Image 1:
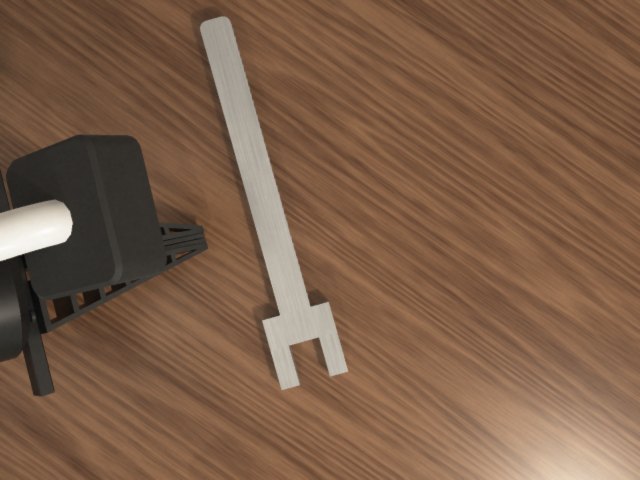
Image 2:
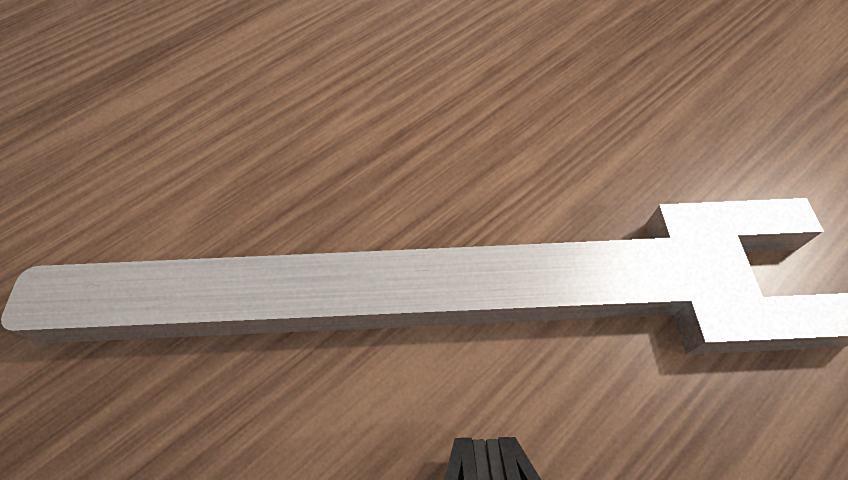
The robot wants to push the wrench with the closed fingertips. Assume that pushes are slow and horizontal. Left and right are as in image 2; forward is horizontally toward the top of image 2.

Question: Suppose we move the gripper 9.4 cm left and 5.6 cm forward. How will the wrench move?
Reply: It slides, and turns clockwise by about 15° (seen from above).

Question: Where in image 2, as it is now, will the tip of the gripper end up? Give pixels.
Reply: (95, 208)

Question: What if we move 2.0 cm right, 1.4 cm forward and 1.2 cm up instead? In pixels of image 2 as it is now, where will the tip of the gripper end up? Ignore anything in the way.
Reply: (596, 359)

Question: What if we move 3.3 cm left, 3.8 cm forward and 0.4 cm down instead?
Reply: (334, 279)

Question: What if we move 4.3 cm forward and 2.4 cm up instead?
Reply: (482, 193)
